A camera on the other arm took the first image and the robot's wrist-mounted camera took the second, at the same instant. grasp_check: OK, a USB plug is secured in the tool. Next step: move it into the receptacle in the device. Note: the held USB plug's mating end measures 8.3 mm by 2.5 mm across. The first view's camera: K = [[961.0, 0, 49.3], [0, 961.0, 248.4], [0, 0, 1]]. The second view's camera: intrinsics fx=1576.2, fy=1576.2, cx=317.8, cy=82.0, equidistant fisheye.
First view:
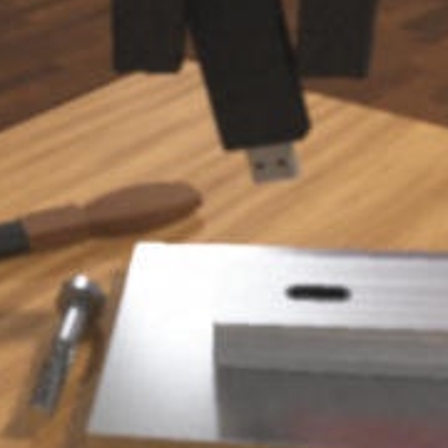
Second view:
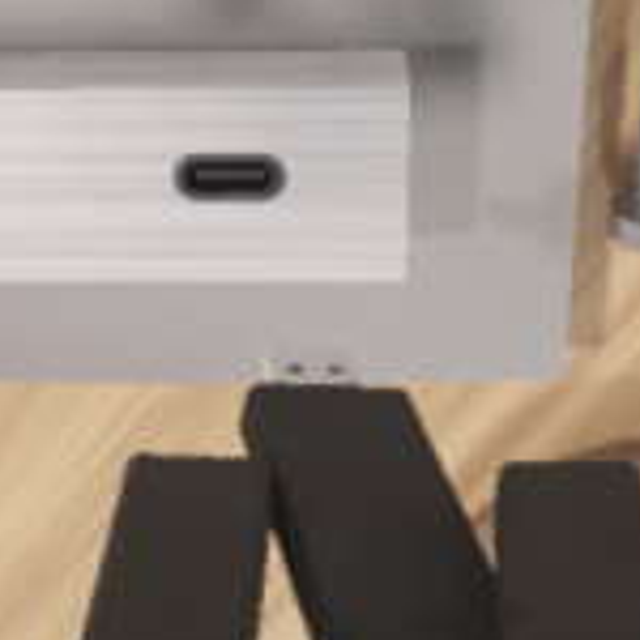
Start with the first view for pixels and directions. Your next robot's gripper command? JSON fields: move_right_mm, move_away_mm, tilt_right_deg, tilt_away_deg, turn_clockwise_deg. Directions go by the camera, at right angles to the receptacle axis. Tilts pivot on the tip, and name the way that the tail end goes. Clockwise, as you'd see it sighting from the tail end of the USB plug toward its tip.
{"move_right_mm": 7.1, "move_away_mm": -10.0, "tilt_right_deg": 14, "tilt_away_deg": -6, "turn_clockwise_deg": -13}
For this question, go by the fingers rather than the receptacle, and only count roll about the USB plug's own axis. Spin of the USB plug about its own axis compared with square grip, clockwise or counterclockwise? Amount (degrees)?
14° clockwise
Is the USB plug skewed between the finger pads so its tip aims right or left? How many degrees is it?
17° right
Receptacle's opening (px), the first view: (317, 293)
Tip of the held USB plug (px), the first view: (277, 179)
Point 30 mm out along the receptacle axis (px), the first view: (323, 129)
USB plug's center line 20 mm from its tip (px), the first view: (248, 68)
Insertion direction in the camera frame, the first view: [0.11, 0.85, 0.51]
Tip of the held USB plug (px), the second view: (303, 358)
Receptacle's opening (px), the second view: (229, 177)
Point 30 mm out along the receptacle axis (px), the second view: (212, 344)
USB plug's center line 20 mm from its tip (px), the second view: (363, 508)
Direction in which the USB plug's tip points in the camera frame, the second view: [-0.25, -0.46, 0.85]
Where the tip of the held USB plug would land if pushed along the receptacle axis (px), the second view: (303, 269)
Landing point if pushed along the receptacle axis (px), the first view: (276, 260)
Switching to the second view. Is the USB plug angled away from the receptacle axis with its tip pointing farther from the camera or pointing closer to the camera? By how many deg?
5° closer
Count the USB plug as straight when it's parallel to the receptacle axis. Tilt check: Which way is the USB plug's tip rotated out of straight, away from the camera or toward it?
The tip is rotated 5° toward the camera.
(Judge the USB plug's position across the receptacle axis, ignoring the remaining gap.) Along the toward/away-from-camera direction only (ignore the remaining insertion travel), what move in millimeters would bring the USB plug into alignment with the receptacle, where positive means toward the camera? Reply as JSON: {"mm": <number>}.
{"mm": 9.6}
